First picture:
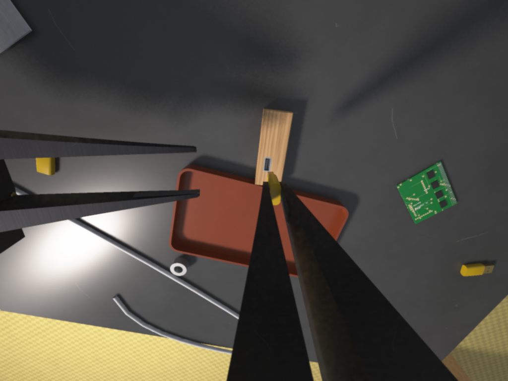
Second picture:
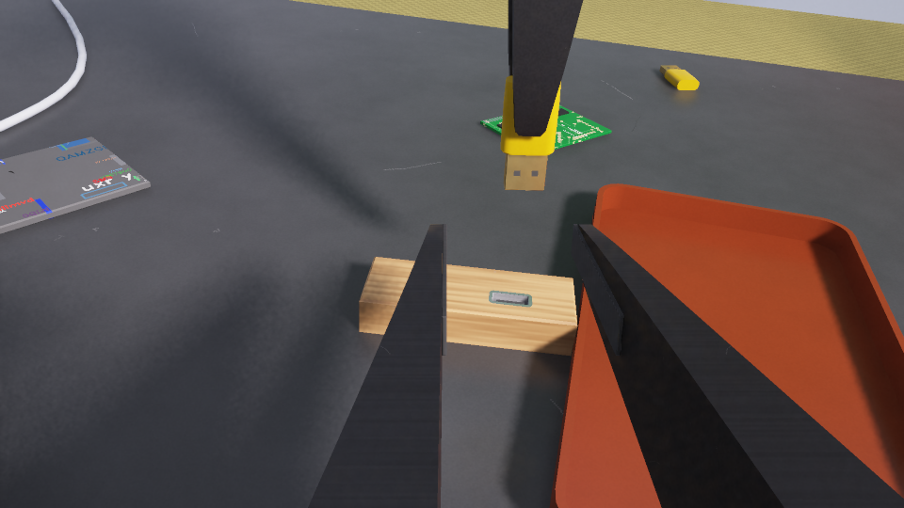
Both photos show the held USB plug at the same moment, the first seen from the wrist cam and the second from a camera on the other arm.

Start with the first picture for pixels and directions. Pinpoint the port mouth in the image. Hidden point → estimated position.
(267, 164)

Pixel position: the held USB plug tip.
(270, 178)

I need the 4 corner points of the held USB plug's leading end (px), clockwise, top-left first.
(267, 171), (273, 171), (272, 185), (267, 185)

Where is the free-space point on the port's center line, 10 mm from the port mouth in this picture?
(267, 167)

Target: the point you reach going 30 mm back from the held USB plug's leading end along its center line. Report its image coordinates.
(274, 192)

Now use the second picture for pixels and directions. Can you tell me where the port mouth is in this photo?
(510, 298)

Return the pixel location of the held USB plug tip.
(523, 187)

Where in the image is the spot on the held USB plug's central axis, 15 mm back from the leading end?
(527, 141)

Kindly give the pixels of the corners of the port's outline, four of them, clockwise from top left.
(492, 292), (528, 296), (528, 305), (491, 301)

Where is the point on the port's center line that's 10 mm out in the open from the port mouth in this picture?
(514, 274)

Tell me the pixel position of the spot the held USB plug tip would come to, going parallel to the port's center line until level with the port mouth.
(507, 298)

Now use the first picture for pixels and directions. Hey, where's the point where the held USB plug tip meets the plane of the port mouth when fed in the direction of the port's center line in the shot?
(267, 163)

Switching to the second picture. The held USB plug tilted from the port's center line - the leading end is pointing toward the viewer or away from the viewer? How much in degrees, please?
toward, 1.2 deg

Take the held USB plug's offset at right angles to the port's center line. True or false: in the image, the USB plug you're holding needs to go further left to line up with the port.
False

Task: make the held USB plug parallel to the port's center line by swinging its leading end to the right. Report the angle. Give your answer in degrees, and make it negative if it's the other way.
-2.5

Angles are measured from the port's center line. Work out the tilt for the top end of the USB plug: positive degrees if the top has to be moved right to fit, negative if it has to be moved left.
+2.5°

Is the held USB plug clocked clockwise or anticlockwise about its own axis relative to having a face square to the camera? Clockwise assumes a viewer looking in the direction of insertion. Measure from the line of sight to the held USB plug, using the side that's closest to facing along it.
anticlockwise

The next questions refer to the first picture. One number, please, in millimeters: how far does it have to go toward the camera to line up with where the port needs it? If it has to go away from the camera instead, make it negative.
-1 mm

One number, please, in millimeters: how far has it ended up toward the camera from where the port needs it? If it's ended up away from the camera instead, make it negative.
+1 mm
